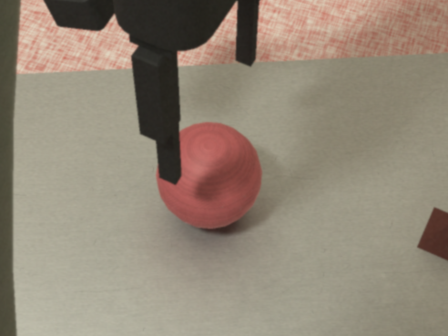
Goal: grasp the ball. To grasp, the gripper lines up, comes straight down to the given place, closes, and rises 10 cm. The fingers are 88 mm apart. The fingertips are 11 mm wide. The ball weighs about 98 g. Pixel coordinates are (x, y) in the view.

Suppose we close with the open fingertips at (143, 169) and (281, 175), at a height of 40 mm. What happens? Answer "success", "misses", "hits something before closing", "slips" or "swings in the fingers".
success
